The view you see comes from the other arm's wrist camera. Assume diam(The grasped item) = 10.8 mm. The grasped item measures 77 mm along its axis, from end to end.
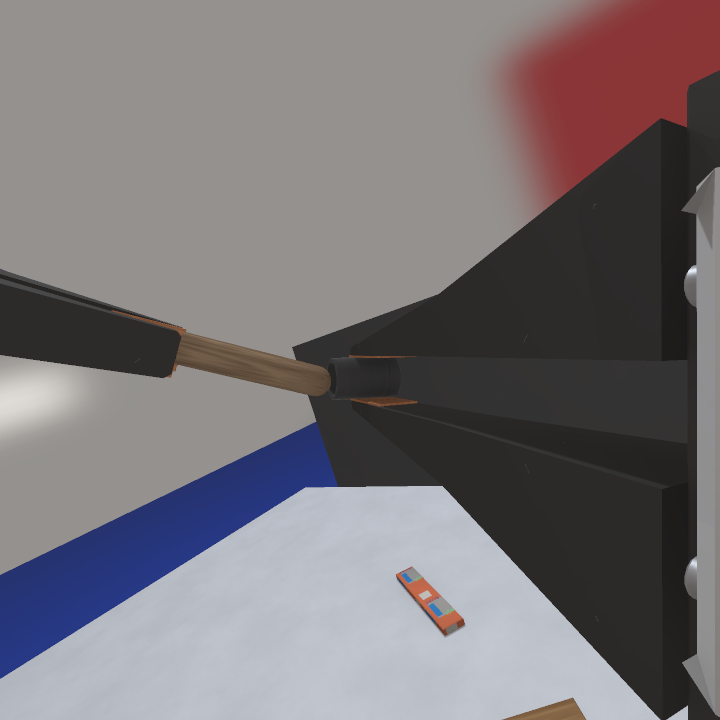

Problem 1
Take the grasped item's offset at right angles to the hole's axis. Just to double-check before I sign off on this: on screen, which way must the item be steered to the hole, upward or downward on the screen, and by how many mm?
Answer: Upward, 1.9 mm
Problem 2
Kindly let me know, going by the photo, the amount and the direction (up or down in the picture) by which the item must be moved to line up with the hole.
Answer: Up, 1.9 mm
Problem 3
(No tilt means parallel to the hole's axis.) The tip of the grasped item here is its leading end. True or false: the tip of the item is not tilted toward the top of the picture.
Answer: True
